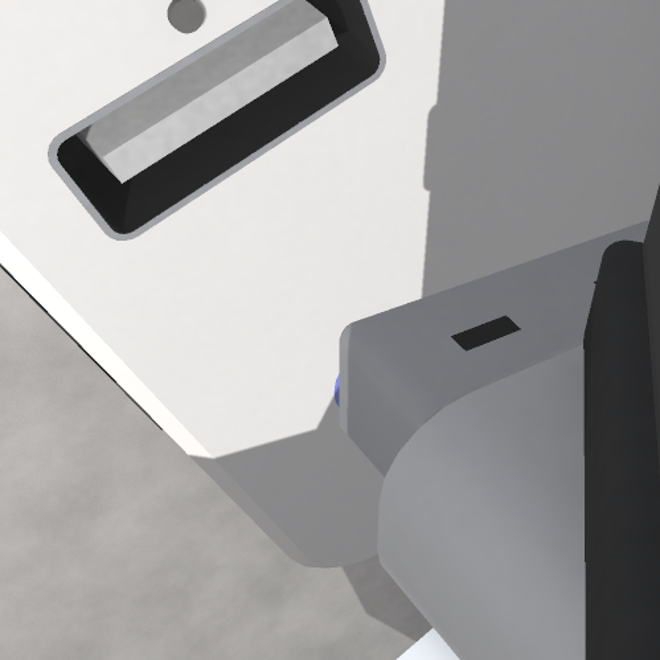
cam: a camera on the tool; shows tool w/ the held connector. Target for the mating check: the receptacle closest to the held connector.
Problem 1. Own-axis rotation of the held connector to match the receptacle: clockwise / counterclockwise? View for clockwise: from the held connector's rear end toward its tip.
counterclockwise
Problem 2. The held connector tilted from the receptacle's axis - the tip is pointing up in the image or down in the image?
up
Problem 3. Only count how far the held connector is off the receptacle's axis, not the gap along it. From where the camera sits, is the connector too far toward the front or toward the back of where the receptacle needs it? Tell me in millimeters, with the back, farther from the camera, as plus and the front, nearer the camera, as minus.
+2 mm
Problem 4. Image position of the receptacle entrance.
[233, 104]
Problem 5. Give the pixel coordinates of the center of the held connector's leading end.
[503, 317]
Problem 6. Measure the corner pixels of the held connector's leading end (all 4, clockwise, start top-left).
[336, 323], [652, 215], [625, 312], [336, 432]
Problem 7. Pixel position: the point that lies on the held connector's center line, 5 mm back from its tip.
[559, 370]
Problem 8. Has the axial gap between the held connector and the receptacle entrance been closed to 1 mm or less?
no
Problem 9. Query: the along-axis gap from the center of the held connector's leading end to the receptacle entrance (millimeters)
25 mm
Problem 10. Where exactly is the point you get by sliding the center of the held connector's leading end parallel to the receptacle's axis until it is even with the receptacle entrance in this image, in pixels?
[265, 105]
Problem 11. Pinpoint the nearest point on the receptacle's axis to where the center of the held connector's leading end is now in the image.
[473, 322]
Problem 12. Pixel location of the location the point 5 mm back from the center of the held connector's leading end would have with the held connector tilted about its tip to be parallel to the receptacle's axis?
[561, 368]
